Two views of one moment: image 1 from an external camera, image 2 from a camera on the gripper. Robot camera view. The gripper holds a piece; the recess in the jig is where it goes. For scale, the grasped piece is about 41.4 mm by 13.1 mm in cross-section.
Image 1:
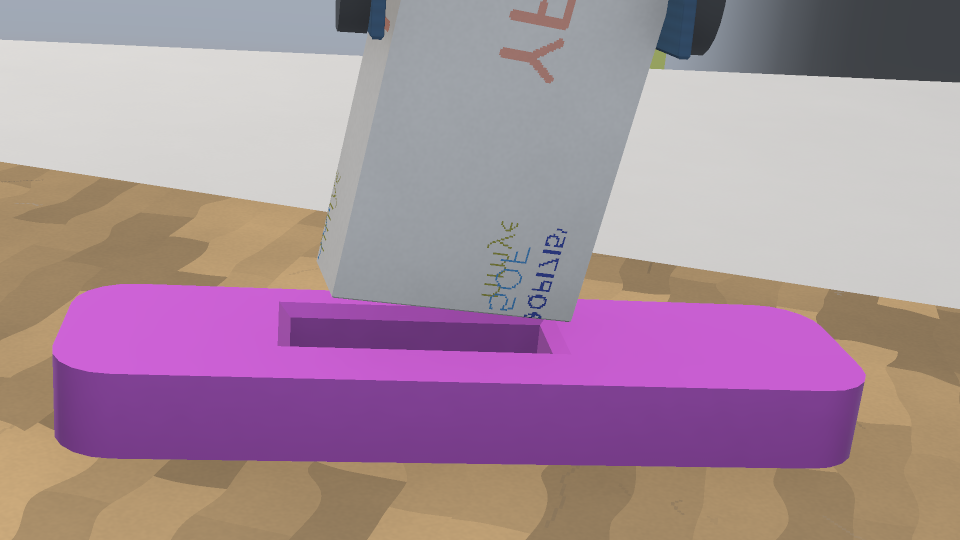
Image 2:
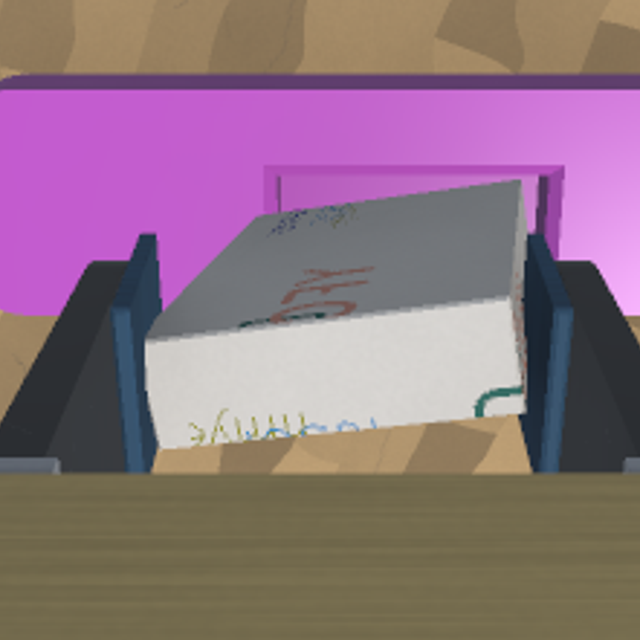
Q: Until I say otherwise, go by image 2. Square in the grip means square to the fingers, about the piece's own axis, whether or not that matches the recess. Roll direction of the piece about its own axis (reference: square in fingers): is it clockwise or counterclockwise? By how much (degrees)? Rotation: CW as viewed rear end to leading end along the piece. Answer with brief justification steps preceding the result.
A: Across its leading end, its midline runs from x=264, y=255 to x=526, y=220
Square in the fingers, that would run from x=262, y=233 to x=527, y=243
So it's rolled about 10° counterclockwise
Answer: Counterclockwise, 10 degrees
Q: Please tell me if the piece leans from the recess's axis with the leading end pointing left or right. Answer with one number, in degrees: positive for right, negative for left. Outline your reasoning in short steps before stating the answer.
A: Leading end at x=392, y=238
50 mm back along its center line: x=342, y=342
If it were straight, that would be at x=409, y=368
The difference has a component of 61.5 px left
At about 8.53 px/mm, that's 61.5 / 8.53 = 7.2 mm
Its rear end leans asin(7.2 / 50) = 8° that way, so its leading end points right
Answer: 8
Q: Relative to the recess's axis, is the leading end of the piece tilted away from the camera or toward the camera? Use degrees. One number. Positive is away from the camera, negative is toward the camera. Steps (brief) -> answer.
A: Leading end at x=392, y=238
50 mm back along its center line: x=342, y=342
If it were straight, that would be at x=409, y=368
The difference has a component of 33.5 px toward the camera
At about 7.85 px/mm, that's 33.5 / 7.85 = 4.3 mm
Its rear end leans asin(4.3 / 50) = 5° that way, so its leading end points away from the camera
Answer: 5
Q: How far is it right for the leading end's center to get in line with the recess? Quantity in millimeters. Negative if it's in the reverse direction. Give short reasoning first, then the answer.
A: Leading end at x=392, y=238, recess at x=412, y=223
Gap along the axis ≈ 6.0 mm
Pushed straight in, it lands at x=391, y=226
Its miss has a component of 21.5 px left
Scale that way ≈ 6.28 px/mm
Offset = 21.5 / 6.28 = 3.4 mm
Answer: 3.4
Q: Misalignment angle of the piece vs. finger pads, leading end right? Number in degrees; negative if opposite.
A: 9
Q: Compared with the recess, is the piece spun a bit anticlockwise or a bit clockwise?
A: anticlockwise
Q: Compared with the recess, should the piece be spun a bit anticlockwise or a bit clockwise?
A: clockwise
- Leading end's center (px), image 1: x=444, y=293
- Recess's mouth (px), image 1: x=421, y=327
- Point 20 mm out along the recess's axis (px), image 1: x=430, y=213
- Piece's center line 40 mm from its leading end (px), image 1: x=506, y=62
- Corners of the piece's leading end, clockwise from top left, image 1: x=316, y=262, x=544, y=288, x=570, y=323, x=331, y=298
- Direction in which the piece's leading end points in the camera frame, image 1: [-0.25, 0.90, 0.36]
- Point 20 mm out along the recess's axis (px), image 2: x=420, y=264
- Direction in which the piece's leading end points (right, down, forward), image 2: [0.16, -0.33, 0.93]
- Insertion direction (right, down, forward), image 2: [0.00, -0.39, 0.92]
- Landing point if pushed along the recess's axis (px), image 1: x=441, y=326
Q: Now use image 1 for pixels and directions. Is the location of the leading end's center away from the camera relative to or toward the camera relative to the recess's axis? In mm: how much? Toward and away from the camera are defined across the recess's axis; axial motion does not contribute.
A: Away, 0.9 mm
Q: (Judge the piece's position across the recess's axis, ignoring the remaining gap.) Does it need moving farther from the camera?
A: No.
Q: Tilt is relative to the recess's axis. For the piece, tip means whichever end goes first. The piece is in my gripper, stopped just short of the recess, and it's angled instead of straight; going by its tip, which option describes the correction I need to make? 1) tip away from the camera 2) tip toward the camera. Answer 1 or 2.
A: 2
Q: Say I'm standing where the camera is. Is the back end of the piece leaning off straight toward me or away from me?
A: Toward
